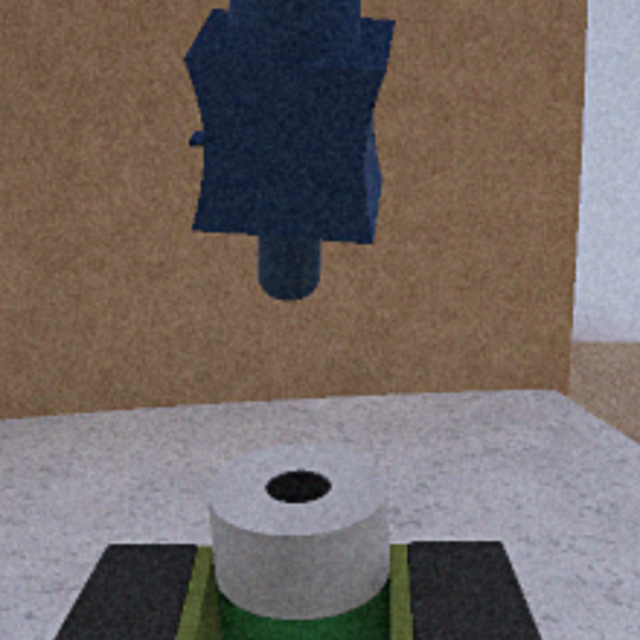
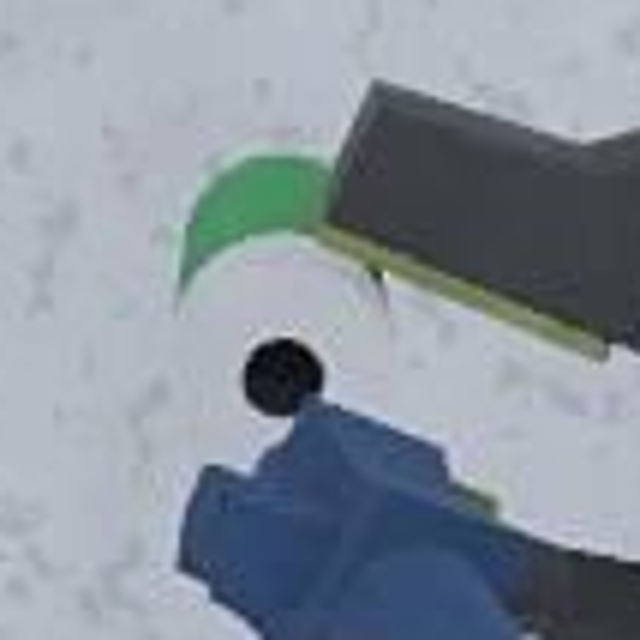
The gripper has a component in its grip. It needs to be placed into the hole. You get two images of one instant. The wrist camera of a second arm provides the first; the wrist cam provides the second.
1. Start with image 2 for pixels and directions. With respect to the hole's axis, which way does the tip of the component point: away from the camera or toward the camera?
Toward
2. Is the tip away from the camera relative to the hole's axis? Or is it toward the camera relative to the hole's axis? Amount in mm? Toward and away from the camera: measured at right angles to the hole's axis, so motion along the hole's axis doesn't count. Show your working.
Image 2: tip at (286, 472), hole at (282, 378)
Image 1: tip at (289, 285), hole at (298, 486)
Let g be the gap along the axis, d the offset away from image 2's camera, and s the offset to the right in image 2
s ≈ 0.0 mm
In image 2 it looks 6.3 mm out along the axis: 0.31 g + 0.95 d = 6.3
In image 1 it looks 17.7 mm out along the axis: 0.87 g - 0.17 d - 0.47 s = 17.7
Solving: g = 20.3 mm, d = 0.0 mm
=> 0.0 mm
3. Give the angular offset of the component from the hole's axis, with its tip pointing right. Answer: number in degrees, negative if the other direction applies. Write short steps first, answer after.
Tip at (286, 472)
20 mm back along its center line: (386, 598)
If it were straight, that would be at (291, 592)
The difference has a component of 95.2 px right
At about 16.89 px/mm, that's 95.2 / 16.89 = 5.6 mm
Its rear end leans asin(5.6 / 20) = 16° that way, so its tip points left
=> -16
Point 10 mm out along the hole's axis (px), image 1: (293, 392)
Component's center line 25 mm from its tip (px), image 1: (294, 20)
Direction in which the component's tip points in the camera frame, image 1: [-0.06, 0.62, 0.78]
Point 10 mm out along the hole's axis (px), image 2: (284, 421)
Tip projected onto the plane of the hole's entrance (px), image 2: (282, 378)
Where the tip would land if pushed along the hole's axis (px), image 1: (298, 486)
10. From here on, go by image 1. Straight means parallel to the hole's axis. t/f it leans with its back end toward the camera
true
